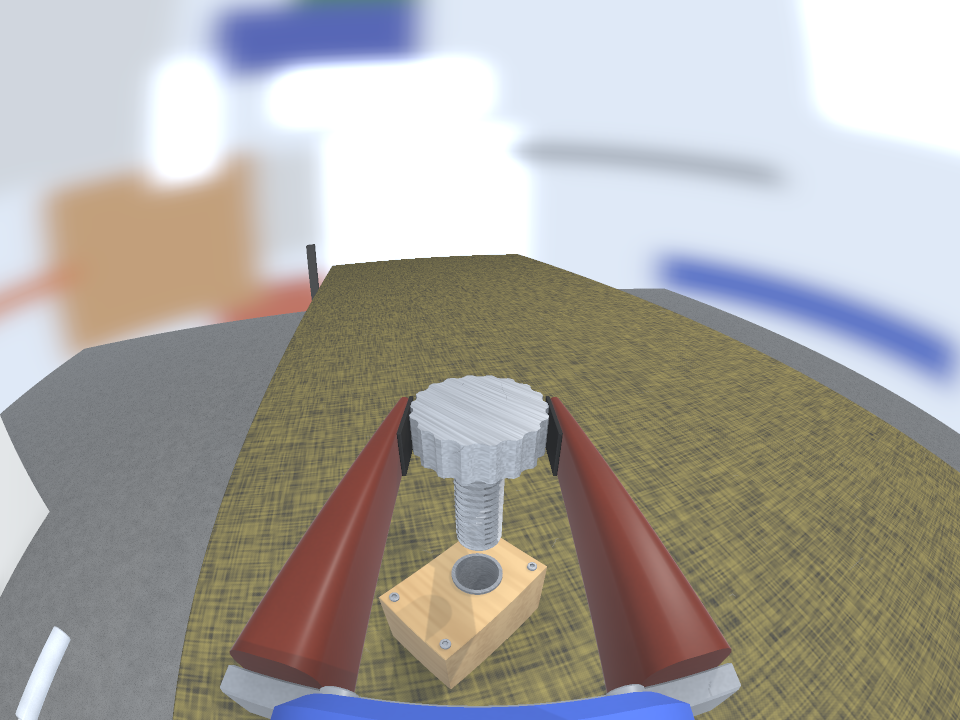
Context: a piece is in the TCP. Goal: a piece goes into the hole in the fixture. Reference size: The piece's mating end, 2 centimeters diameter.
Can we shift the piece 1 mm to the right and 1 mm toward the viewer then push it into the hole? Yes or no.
No. That move goes the wrong way. Move the piece 1 mm to the left and 1 mm toward the viewer. Then push it straight in.
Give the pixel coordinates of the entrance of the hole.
(477, 572)
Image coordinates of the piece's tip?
(478, 535)
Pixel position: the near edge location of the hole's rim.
(477, 589)
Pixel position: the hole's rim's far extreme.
(477, 555)
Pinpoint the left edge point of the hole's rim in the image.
(455, 572)
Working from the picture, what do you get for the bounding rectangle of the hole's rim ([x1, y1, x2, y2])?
[455, 555, 499, 589]
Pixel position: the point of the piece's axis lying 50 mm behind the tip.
(479, 444)
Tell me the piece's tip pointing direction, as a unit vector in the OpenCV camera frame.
[0.00, 0.91, 0.41]
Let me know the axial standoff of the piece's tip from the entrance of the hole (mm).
28 mm
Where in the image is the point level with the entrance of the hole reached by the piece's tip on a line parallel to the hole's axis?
(478, 571)
